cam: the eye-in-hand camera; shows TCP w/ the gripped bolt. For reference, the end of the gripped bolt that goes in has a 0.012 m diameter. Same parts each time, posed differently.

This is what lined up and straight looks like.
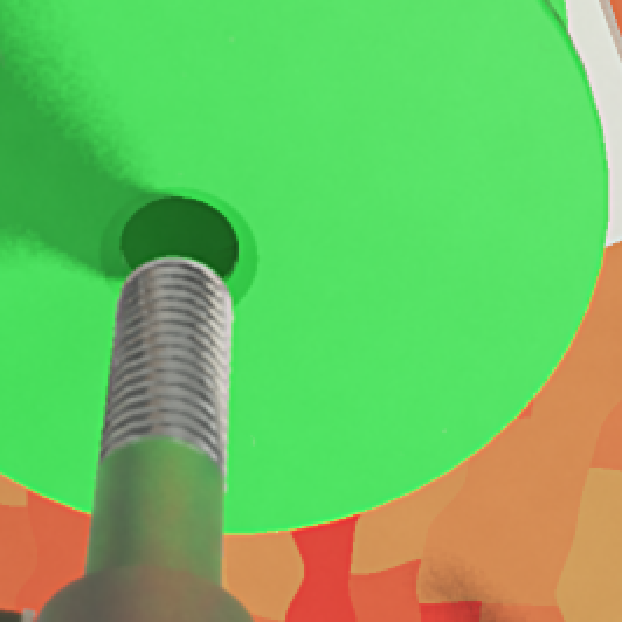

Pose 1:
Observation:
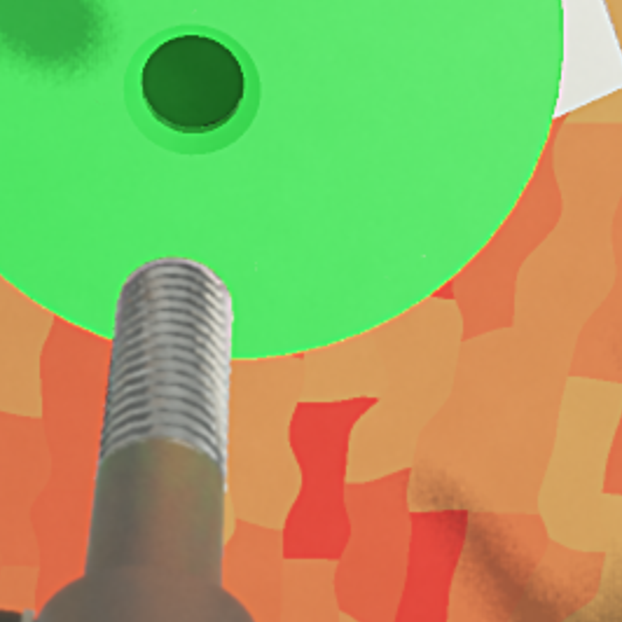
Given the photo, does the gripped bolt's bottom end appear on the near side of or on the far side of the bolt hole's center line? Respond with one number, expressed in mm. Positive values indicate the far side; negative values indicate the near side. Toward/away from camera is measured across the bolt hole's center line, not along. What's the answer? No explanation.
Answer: 0.0
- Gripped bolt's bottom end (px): [175, 303]
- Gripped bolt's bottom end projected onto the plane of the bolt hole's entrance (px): [191, 91]

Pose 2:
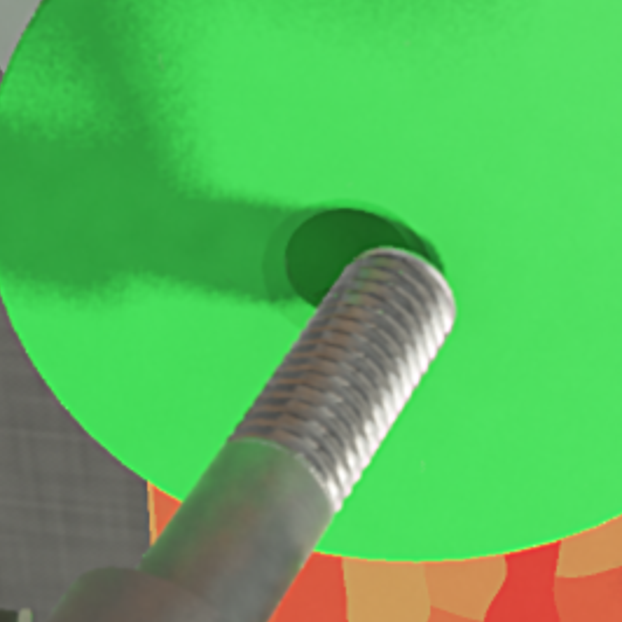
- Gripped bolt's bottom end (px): [401, 295]
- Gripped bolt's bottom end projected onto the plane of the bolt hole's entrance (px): [403, 282]
